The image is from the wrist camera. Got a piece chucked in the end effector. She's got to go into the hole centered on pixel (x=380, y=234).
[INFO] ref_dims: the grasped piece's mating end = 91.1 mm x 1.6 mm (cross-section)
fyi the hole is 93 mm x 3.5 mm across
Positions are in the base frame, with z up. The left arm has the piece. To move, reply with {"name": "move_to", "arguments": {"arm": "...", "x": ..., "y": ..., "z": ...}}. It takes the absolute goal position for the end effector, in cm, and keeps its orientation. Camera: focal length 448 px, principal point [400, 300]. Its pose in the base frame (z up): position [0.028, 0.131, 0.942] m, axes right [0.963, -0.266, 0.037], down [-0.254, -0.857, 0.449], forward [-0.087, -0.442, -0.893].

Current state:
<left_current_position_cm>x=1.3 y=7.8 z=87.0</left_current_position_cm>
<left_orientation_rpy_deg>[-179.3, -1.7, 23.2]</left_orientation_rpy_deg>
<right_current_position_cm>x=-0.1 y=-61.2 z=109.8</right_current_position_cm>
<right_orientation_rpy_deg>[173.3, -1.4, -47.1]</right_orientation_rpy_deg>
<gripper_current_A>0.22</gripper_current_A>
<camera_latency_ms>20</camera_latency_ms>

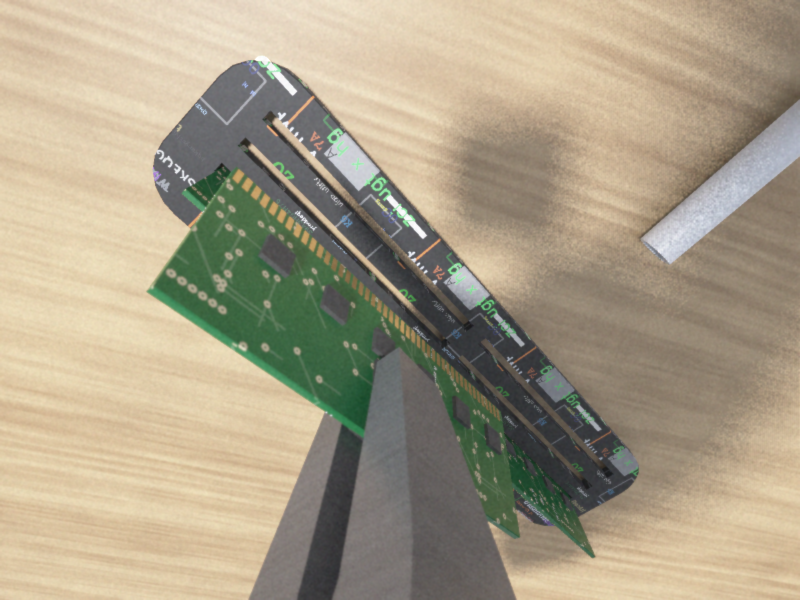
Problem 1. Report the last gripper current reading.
0.22 A

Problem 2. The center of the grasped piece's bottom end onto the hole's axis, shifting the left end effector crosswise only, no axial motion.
{"name": "move_to", "arguments": {"arm": "left", "x": 1.1, "y": 8.4, "z": 87.0}}
